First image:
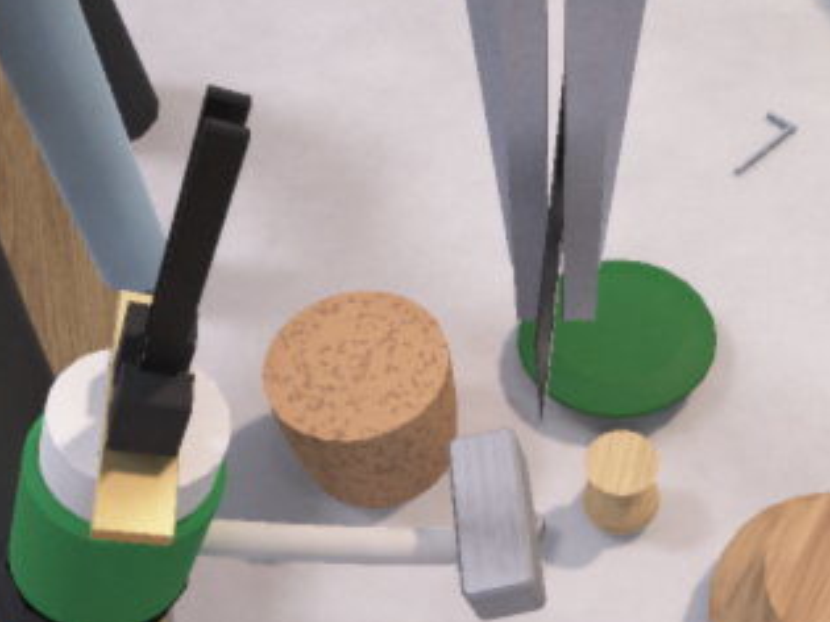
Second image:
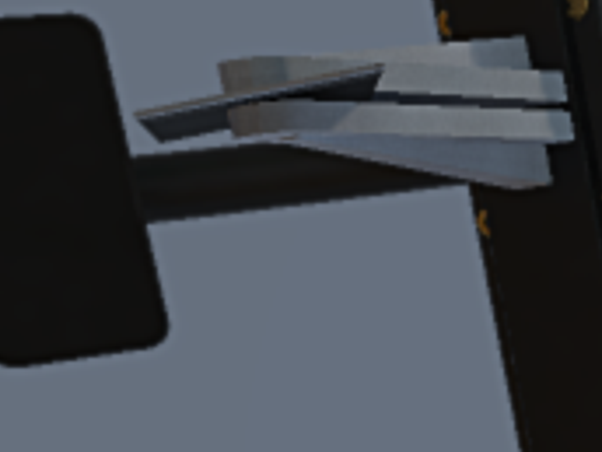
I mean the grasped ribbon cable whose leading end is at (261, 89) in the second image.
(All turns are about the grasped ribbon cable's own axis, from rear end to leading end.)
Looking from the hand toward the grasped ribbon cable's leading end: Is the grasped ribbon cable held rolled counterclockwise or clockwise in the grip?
Clockwise

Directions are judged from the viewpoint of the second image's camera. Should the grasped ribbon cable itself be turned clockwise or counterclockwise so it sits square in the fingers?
Clockwise

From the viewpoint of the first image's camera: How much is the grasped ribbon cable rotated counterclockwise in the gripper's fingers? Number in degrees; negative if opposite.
-6

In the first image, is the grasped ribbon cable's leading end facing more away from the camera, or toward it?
Away
